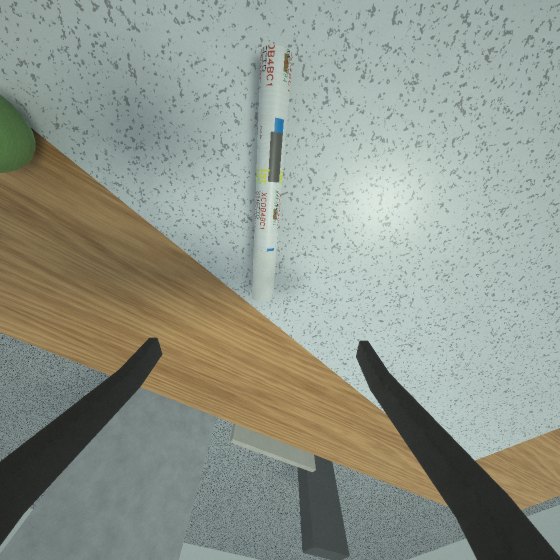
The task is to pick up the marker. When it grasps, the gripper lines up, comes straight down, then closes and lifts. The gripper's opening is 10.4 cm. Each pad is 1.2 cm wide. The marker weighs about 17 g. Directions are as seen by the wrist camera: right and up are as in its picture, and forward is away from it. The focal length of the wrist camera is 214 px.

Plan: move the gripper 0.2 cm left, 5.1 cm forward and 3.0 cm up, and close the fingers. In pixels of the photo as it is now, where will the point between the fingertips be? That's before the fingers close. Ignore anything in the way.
(262, 287)

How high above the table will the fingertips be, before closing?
0.8 cm

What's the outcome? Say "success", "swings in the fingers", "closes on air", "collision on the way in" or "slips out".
success

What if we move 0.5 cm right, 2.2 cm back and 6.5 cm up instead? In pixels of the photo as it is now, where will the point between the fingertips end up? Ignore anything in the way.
(265, 210)
